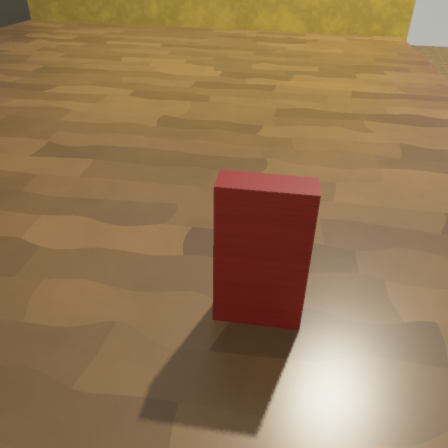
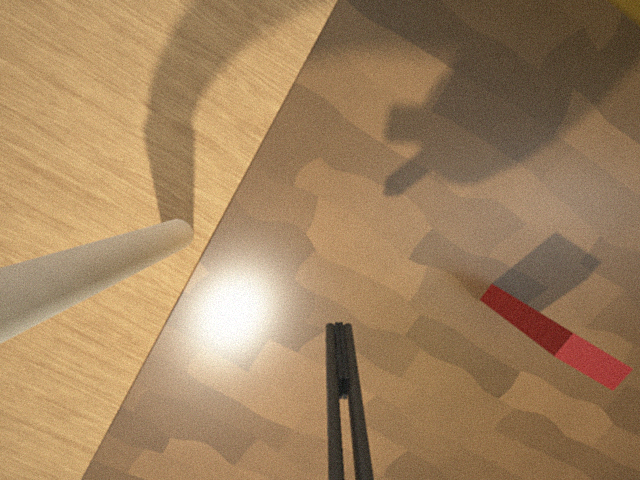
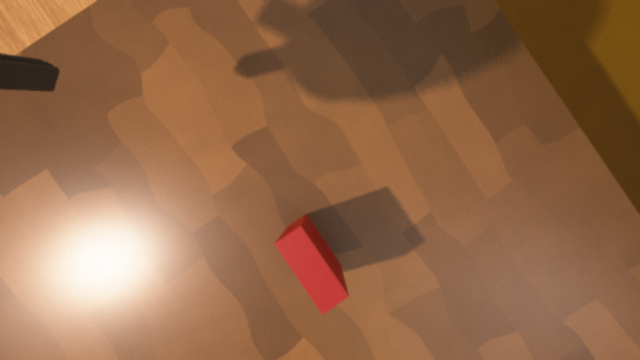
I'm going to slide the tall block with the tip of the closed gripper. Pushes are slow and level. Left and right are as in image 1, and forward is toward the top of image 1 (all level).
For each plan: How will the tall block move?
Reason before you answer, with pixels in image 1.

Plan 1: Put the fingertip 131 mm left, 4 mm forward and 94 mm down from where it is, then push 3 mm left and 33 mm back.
Center of mass: (261, 254)
Path: (300, 259) to (303, 297)
Looking along the push, its line passes 24 mm left of the center of mass.
Pushing on the left turns it clockwise.
Answer: It slides, and turns clockwise by about 25° (seen from above).
